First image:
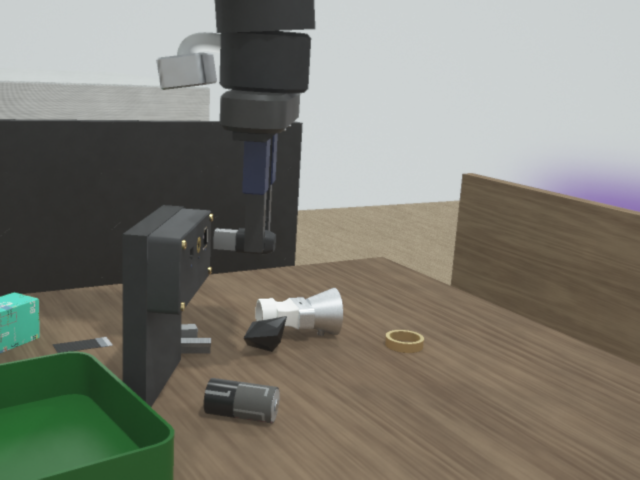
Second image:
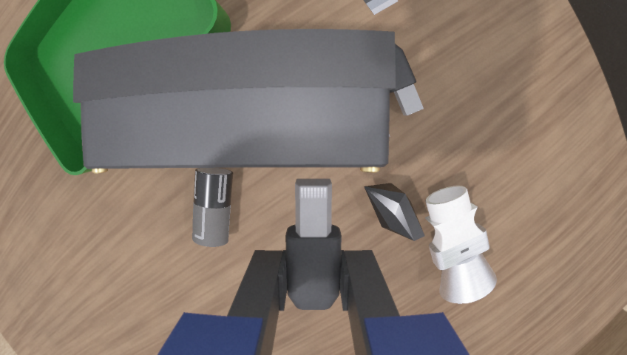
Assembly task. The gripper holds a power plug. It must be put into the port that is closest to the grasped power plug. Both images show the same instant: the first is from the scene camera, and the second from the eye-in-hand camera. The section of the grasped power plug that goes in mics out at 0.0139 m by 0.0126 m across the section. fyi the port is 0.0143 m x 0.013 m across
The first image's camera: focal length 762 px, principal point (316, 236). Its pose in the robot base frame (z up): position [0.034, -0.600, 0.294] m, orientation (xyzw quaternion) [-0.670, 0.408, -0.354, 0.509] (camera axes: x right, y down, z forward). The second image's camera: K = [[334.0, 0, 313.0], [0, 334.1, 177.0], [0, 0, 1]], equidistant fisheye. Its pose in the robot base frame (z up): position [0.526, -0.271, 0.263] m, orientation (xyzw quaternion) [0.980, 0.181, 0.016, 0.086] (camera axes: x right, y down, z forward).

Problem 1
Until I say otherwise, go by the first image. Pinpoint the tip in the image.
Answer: (215, 238)
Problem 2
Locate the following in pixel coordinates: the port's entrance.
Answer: (205, 237)
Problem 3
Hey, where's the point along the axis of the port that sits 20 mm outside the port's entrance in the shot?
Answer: (230, 239)
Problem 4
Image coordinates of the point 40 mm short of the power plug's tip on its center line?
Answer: (265, 242)
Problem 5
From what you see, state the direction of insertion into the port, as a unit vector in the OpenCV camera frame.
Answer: [-1.00, -0.07, 0.05]
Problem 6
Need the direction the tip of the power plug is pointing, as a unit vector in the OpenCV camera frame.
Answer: [-1.00, -0.07, 0.05]
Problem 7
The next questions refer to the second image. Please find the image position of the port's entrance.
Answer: (313, 160)
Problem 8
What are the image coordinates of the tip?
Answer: (313, 182)
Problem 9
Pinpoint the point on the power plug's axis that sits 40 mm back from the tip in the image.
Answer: (313, 285)
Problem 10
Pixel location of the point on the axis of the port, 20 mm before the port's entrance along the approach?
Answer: (313, 216)
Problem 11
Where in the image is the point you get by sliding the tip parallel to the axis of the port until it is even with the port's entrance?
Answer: (313, 160)
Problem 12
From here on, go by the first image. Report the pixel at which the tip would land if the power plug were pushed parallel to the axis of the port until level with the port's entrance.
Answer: (205, 237)
